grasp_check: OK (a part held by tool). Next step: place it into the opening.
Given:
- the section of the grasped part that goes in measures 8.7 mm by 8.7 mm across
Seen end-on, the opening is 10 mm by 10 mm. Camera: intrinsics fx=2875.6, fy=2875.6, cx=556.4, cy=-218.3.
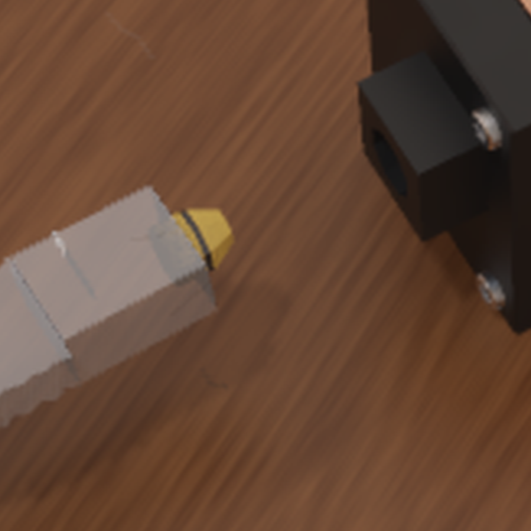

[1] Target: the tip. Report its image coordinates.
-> (224, 225)
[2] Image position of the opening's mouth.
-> (389, 163)
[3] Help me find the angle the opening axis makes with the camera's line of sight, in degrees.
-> 76.6
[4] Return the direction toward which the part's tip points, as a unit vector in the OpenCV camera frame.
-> [0.84, -0.41, 0.36]
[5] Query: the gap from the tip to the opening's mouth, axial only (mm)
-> 23.3
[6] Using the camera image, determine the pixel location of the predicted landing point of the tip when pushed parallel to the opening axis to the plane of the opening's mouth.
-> (375, 152)
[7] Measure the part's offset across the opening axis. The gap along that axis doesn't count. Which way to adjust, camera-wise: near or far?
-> Near.
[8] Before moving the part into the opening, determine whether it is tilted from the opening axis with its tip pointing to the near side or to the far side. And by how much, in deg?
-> 1.5 deg to the far side
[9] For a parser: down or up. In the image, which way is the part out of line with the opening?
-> up
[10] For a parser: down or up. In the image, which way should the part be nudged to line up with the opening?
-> down
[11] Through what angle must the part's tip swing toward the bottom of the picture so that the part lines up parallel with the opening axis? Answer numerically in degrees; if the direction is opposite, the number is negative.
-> 2.1
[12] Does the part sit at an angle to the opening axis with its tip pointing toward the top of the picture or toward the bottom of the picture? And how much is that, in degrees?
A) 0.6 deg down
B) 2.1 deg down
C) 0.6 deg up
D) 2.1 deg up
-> D
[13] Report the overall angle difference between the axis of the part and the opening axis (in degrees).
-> 2.6
